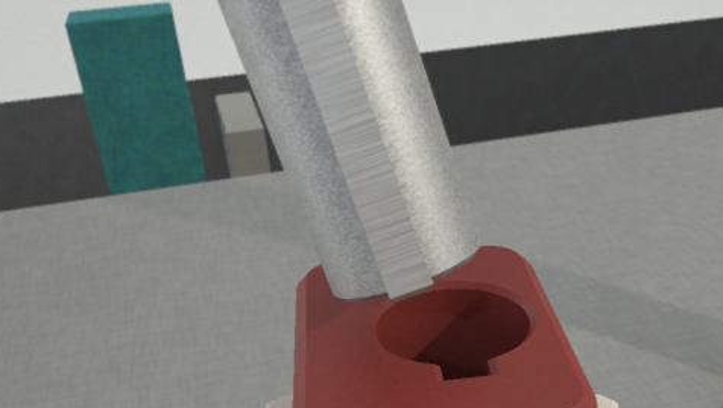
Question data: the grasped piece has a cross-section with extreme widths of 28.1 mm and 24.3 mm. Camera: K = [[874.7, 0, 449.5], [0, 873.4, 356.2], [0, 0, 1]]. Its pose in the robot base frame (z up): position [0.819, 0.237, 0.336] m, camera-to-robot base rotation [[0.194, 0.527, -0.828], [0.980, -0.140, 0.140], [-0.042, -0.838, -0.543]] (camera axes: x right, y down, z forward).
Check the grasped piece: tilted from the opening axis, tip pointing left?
No

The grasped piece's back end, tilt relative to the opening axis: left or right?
Left

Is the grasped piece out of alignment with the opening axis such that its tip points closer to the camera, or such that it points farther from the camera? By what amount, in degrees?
Closer, 12°

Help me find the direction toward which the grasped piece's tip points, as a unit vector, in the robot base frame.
[0.25, 0.23, -0.94]

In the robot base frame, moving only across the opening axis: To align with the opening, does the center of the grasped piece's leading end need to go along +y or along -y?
+y

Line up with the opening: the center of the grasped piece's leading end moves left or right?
Right

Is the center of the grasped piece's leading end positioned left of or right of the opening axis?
Left

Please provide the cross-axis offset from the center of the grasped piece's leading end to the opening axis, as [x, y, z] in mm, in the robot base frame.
[-0.2, 6.6, 0.0]

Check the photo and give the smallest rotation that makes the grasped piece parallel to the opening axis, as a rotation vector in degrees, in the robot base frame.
[-14, 14, 0]
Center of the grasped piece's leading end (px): (408, 271)
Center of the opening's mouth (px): (452, 319)
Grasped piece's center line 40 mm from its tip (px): (313, 8)
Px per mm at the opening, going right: 6.2
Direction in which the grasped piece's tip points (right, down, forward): [0.32, 0.89, 0.33]
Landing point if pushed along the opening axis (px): (412, 325)
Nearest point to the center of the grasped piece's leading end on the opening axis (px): (450, 265)
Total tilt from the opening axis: 20°
